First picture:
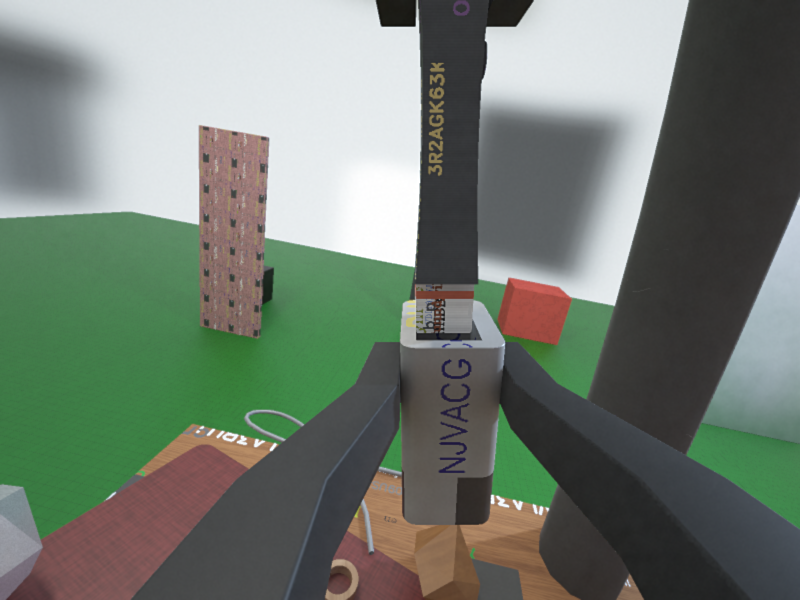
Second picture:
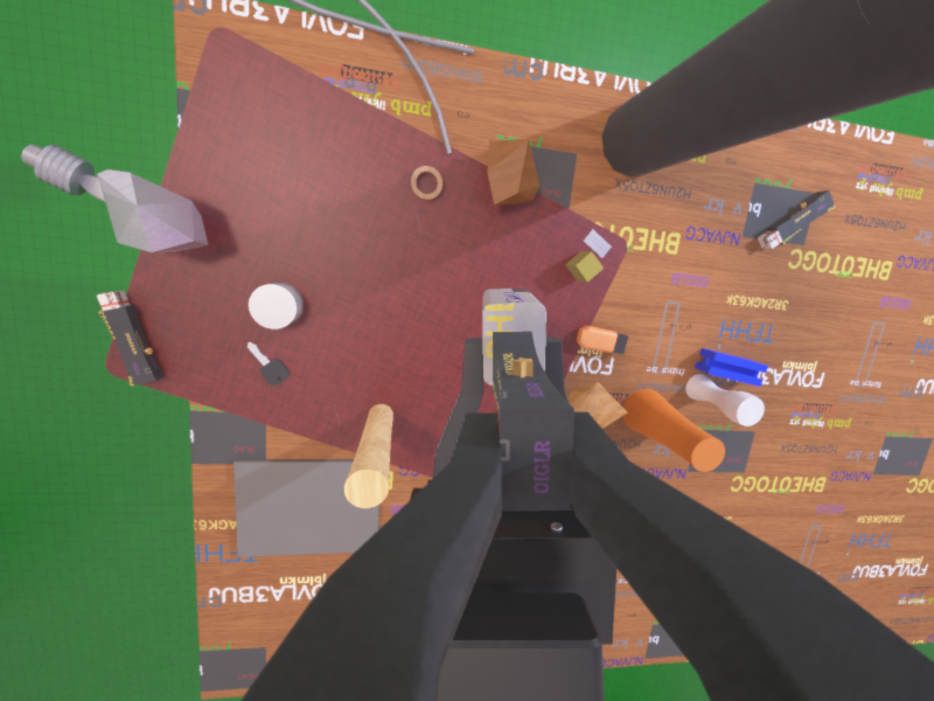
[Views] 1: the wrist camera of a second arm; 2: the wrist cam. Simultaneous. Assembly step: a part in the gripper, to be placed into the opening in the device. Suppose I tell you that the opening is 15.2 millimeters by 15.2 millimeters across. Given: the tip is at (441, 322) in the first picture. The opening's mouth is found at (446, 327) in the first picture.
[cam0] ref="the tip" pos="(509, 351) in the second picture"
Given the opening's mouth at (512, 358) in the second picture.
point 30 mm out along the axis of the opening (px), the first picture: (450, 204)
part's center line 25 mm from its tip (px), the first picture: (444, 224)
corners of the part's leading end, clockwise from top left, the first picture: (416, 313), (462, 313), (469, 332), (417, 332)
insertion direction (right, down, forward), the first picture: [0.00, 0.95, 0.31]
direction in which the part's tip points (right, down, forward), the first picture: [0.00, 0.95, 0.31]
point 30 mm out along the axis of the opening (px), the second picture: (518, 383)
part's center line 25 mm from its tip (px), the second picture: (514, 370)
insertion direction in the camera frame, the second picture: [0.01, -0.24, 0.97]
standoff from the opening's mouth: 0.2 mm
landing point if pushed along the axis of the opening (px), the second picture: (509, 351)
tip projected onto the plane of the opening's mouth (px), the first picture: (441, 323)

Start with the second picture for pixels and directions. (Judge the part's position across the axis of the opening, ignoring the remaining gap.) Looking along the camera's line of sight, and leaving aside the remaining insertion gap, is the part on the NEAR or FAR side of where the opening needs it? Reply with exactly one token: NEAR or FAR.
NEAR

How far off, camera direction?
2.9 mm too close to the camera.

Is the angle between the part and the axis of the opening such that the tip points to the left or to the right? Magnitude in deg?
0°

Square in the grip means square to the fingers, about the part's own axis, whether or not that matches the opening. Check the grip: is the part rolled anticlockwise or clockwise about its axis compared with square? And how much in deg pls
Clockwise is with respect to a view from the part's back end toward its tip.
0°
